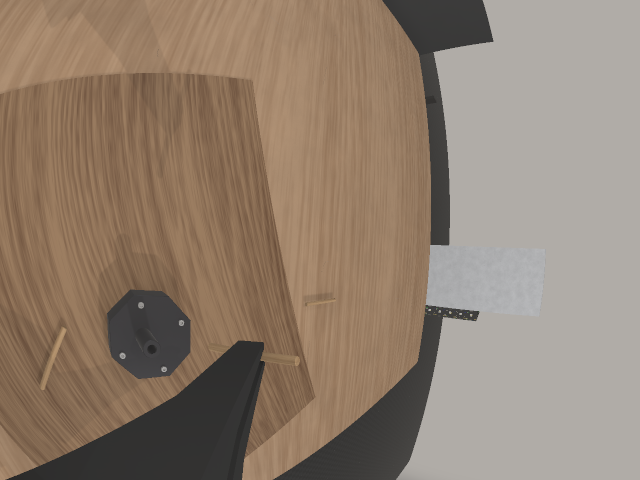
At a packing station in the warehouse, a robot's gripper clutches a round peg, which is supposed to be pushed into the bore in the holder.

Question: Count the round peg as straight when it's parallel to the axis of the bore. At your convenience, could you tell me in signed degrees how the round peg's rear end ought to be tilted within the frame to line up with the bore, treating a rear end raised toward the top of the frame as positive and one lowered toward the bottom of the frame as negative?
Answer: -7°

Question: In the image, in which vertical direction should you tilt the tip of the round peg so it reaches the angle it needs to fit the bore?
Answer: Up

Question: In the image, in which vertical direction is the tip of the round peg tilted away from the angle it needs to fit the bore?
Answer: Down

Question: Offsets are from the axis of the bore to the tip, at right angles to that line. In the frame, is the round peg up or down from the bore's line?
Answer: It's up from the line in the frame.

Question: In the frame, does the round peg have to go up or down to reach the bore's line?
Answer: It has to go down in the frame.

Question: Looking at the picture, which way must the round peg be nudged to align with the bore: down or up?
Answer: Down

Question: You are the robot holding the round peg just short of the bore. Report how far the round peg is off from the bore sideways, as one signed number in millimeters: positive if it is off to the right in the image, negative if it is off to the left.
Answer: +29 mm

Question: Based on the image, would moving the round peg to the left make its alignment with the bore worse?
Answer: No

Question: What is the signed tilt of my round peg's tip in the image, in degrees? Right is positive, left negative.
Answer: -18°

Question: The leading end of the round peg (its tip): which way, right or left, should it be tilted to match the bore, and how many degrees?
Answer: Right, 18°

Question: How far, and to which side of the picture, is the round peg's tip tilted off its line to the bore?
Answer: 18° to the left
